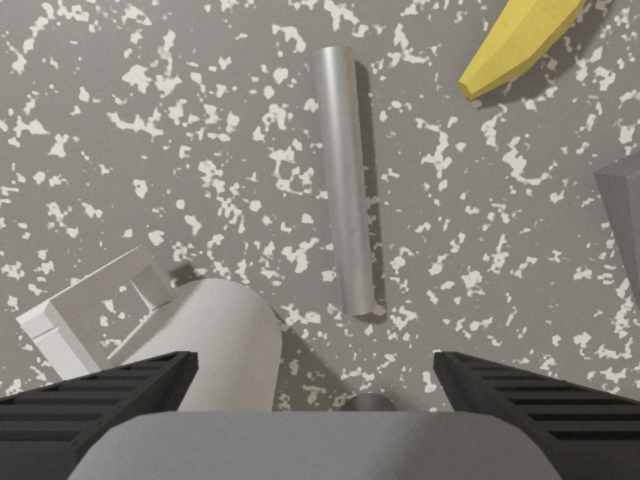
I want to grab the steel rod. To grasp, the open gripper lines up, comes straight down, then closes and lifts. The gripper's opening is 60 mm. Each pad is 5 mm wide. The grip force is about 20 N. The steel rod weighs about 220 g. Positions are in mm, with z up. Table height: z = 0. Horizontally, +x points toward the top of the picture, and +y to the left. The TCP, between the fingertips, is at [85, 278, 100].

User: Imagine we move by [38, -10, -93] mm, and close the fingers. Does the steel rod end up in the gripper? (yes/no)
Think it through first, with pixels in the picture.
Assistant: Open fingertips: [272, 176] and [403, 177]
Their height above the table: 7 mm
Way in: clear.
The fingers overlap it by 11 mm from their tips.
Width at the pads: 17 mm
Once gripped, the pads press on it about 5° from head-on.
Weight: about 220 g
Center of mass: [346, 189], 5 mm horizontally from the middle of where it's gripped
The pads can hold that.
Answer: yes
